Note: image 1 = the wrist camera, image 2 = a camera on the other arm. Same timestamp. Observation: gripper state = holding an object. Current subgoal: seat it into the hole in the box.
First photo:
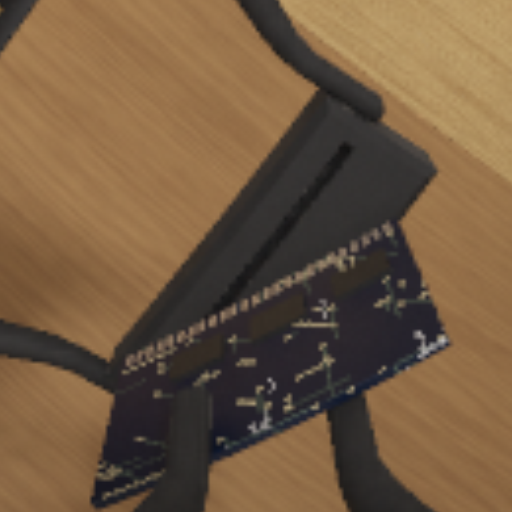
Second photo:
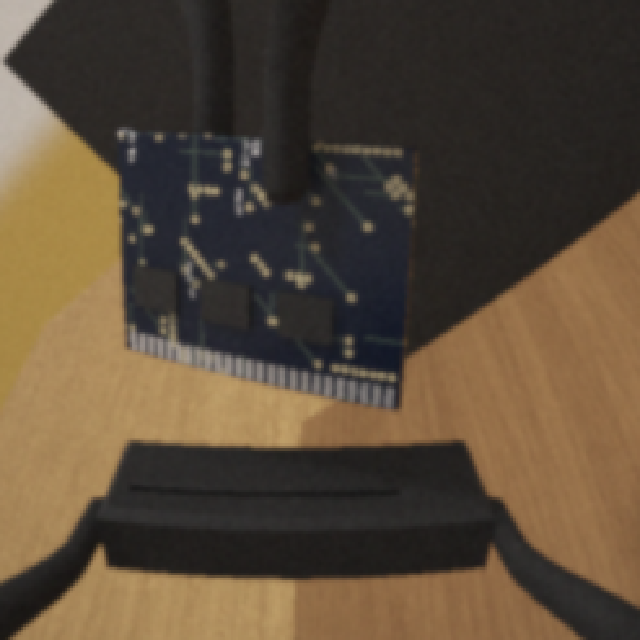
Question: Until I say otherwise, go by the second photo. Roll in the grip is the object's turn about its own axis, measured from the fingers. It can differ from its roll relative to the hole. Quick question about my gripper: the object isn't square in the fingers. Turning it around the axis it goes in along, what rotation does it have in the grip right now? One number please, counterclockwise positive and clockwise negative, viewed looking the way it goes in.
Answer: 28°
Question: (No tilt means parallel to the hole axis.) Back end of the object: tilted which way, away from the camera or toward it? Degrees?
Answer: Away from the camera, 3°
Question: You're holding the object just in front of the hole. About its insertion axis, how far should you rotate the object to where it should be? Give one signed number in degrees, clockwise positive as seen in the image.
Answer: -24°
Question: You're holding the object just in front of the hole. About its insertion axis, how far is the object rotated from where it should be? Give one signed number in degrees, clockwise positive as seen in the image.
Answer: +24°
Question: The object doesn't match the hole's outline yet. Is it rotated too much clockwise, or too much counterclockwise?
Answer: It's rotated too much clockwise.
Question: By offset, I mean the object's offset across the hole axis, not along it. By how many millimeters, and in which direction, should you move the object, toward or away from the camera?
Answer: 2.3 mm away from the camera
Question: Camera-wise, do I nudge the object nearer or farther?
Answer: farther
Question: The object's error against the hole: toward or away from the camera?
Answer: Toward
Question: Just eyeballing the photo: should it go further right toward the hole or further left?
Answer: It should go further right.
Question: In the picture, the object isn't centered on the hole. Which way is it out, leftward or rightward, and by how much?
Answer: Leftward, 1.8 mm
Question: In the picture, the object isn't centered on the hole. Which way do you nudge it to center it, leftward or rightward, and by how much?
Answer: Rightward, 1.8 mm
